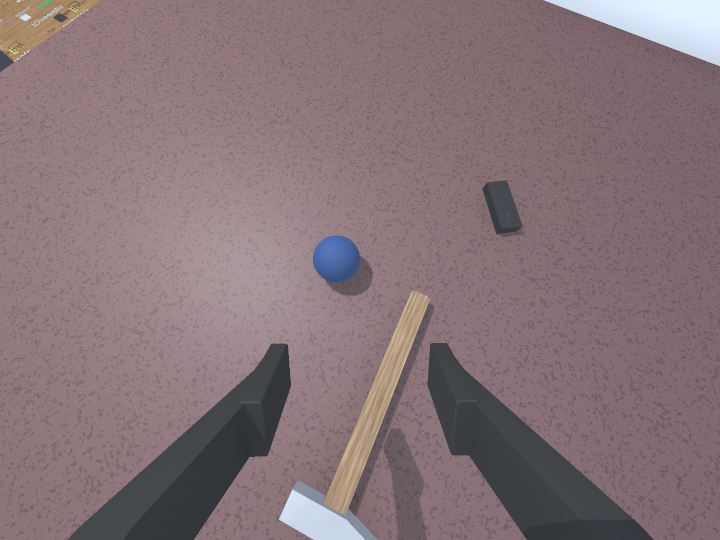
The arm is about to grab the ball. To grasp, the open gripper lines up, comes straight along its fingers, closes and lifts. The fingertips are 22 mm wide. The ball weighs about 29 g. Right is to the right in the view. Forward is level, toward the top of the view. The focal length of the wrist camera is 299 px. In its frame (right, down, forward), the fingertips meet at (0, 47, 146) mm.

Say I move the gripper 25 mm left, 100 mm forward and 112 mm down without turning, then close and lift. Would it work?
Yes

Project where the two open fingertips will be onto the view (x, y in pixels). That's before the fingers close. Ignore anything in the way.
(297, 257) and (368, 257)

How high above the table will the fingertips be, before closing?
26 mm
